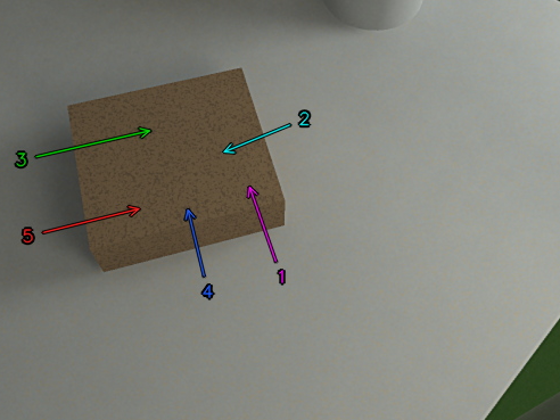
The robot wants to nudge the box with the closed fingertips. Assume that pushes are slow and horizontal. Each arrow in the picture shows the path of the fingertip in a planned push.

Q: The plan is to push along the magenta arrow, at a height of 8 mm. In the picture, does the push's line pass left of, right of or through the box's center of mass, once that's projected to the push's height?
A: Right of it

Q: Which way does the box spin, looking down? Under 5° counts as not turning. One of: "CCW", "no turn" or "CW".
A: CCW
